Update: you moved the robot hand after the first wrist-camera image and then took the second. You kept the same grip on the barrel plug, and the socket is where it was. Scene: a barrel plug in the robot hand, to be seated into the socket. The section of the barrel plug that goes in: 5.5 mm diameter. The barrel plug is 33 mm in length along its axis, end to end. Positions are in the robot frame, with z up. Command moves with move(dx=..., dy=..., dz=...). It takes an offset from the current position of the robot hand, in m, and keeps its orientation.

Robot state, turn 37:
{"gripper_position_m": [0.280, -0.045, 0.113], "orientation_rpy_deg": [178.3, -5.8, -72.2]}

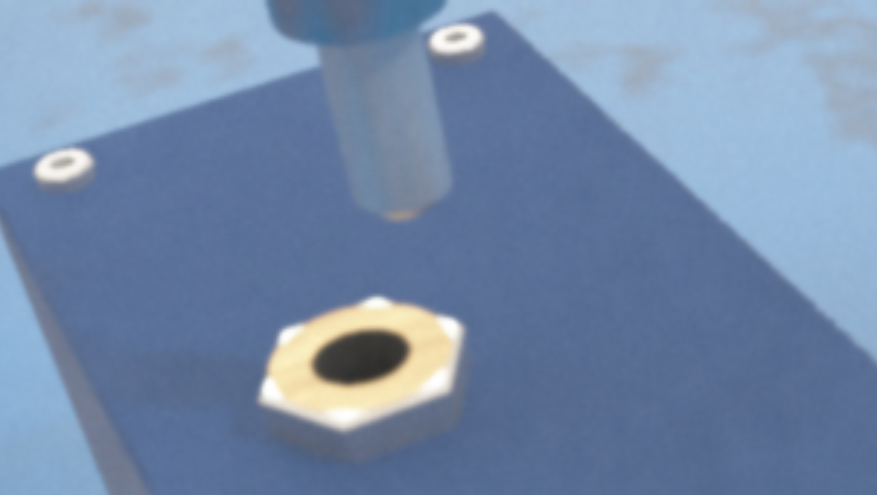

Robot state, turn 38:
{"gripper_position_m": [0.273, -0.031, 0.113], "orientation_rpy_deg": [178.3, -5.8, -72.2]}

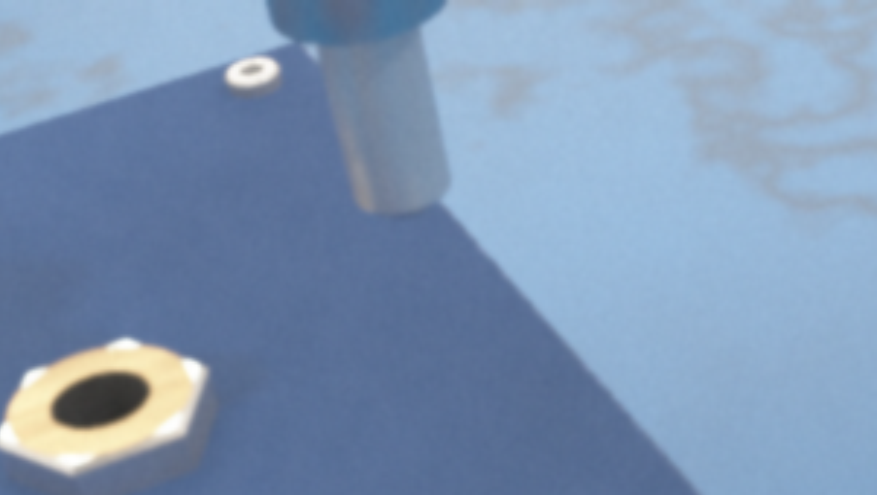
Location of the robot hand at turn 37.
[0.280, -0.045, 0.113]
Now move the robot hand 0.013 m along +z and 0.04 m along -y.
move(dx=0.000, dy=-0.040, dz=0.013)
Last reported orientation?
[178.3, -5.8, -72.2]
